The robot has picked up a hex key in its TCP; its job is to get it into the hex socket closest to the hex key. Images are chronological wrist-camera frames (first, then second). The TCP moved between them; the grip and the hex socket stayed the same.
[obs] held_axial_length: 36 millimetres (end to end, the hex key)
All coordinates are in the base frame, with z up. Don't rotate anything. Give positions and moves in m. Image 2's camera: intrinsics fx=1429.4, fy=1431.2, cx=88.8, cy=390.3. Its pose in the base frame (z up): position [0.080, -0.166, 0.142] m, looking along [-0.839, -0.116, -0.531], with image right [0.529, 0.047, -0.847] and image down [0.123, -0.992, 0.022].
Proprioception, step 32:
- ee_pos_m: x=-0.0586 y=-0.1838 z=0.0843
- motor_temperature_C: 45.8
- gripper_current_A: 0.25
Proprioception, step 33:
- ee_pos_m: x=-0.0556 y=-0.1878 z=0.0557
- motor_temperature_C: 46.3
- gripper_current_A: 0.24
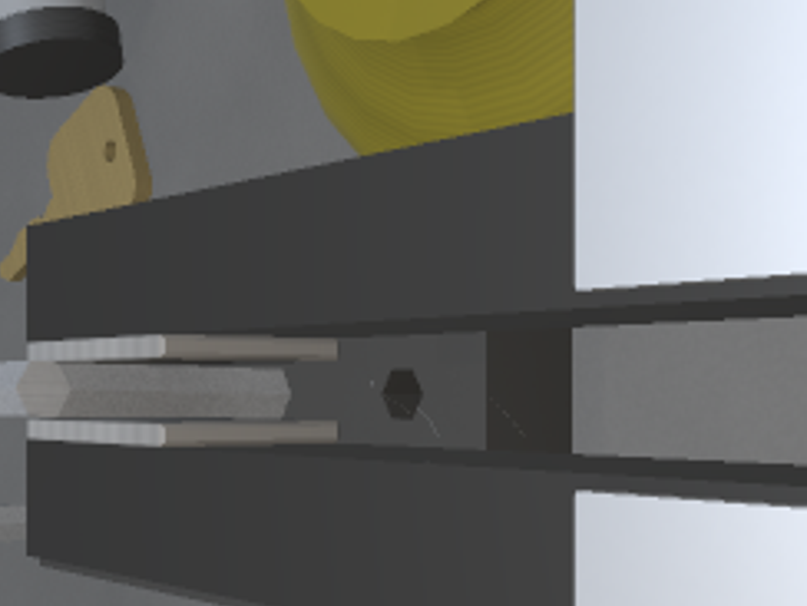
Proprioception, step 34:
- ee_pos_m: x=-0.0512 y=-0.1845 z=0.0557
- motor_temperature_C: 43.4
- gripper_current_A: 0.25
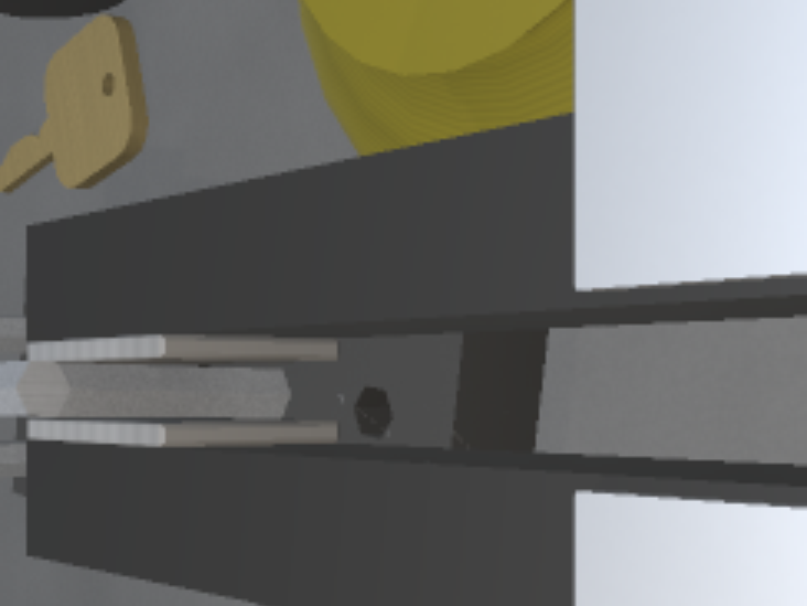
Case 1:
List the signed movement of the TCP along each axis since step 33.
x=0.0044 y=0.0033 z=0.0000
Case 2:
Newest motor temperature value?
43.4 C
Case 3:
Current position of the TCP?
x=-0.0512 y=-0.1845 z=0.0557
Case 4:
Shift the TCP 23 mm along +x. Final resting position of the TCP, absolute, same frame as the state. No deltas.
x=-0.0282 y=-0.1845 z=0.0557
